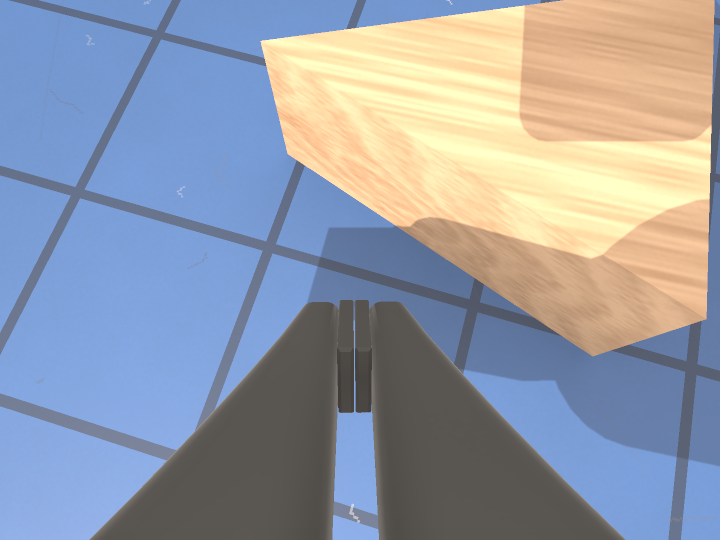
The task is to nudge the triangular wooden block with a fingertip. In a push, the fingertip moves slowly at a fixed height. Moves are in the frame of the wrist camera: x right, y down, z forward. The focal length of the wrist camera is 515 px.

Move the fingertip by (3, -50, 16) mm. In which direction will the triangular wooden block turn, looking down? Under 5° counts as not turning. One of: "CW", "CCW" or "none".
CW
